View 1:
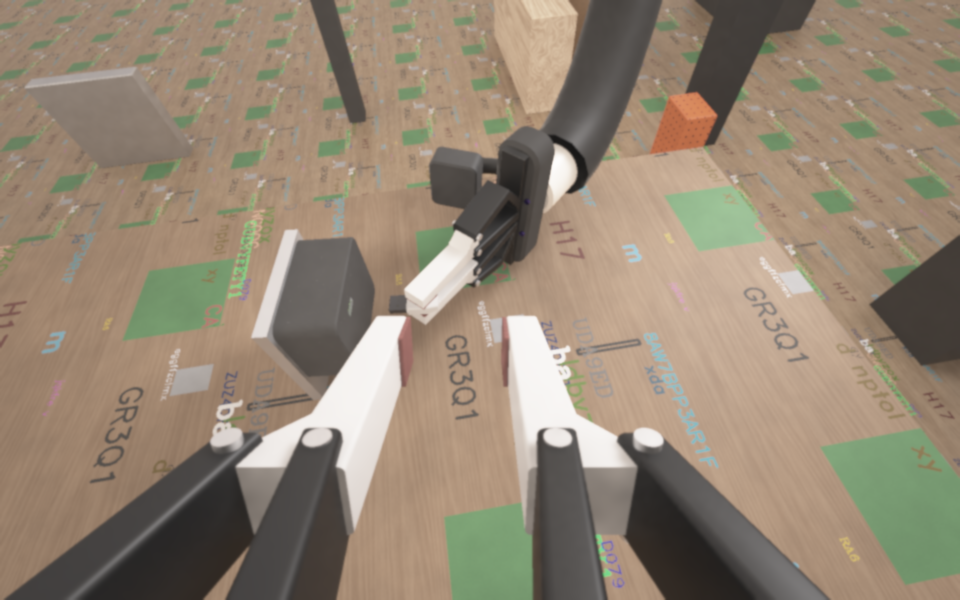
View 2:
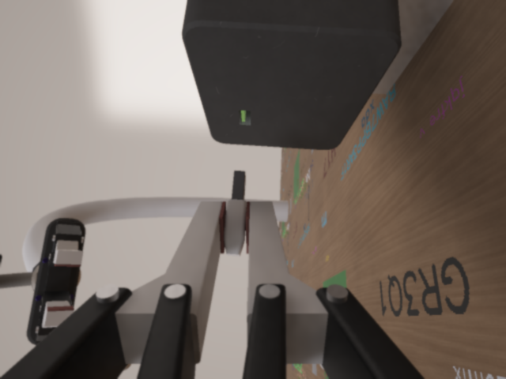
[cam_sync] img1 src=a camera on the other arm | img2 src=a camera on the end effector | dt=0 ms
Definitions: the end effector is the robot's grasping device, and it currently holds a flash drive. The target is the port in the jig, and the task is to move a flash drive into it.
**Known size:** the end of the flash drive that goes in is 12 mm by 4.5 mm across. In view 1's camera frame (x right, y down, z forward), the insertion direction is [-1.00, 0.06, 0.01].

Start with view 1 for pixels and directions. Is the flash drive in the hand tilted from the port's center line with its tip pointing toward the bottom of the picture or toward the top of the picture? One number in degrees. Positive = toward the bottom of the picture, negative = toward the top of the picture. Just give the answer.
0
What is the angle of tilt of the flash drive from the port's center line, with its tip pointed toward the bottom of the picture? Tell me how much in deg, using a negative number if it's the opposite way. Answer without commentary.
0
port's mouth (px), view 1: (350, 306)
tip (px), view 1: (389, 304)
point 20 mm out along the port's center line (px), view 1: (380, 305)
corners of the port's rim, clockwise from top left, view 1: (350, 297), (352, 301), (350, 316), (348, 312)
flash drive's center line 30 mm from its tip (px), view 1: (434, 302)
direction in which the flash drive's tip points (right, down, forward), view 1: [-1.00, 0.06, 0.01]
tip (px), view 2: (240, 175)
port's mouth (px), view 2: (245, 118)
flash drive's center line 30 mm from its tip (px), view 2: (233, 249)
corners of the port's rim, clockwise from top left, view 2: (238, 110), (250, 110), (250, 125), (240, 124)
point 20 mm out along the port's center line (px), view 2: (241, 161)
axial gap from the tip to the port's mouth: 26.3 mm
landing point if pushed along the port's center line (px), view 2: (245, 118)
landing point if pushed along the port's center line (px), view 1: (350, 307)
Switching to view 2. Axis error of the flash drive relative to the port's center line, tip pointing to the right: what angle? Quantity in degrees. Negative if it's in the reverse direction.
0
